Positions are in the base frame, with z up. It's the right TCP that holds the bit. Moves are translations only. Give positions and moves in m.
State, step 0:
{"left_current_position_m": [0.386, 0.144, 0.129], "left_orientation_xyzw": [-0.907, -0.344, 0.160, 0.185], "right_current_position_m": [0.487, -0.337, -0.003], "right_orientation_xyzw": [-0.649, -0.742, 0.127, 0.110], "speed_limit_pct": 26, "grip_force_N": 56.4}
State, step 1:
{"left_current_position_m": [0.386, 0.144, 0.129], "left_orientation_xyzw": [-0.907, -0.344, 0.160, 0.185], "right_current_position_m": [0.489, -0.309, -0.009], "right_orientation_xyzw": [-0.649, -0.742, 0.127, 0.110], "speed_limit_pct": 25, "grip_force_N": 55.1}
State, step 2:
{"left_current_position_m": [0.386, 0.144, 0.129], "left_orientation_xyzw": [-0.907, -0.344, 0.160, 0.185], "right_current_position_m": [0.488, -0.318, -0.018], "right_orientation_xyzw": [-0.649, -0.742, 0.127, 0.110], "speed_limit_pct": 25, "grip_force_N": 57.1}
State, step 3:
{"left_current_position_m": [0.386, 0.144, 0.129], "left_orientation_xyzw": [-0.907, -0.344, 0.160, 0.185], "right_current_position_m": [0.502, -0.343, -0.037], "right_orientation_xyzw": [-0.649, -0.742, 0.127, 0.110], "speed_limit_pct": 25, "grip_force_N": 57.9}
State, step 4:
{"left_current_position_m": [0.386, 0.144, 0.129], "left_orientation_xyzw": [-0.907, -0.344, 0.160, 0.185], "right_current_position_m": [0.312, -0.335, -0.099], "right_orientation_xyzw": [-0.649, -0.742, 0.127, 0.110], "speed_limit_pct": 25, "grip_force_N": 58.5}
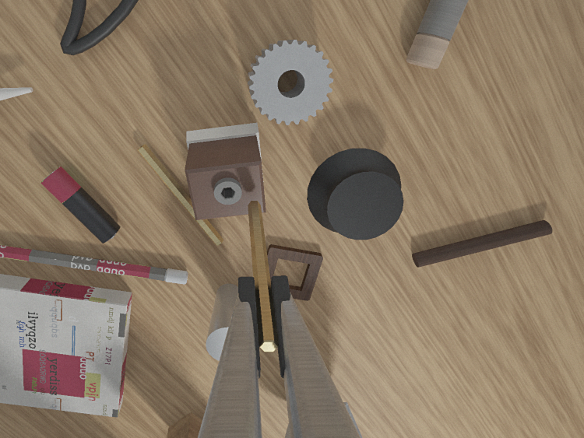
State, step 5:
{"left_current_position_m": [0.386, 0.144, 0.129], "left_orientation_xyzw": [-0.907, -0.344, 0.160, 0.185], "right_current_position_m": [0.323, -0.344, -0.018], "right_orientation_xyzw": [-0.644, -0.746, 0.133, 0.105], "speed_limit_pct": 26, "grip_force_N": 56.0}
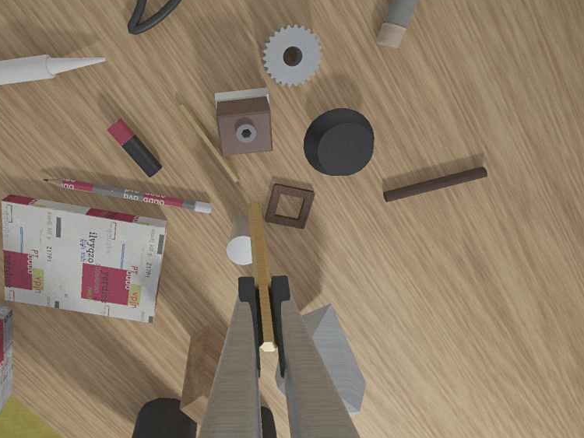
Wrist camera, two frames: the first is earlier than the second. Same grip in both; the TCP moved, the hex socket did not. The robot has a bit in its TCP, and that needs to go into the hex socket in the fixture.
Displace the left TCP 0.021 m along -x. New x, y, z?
[0.365, 0.144, 0.129]
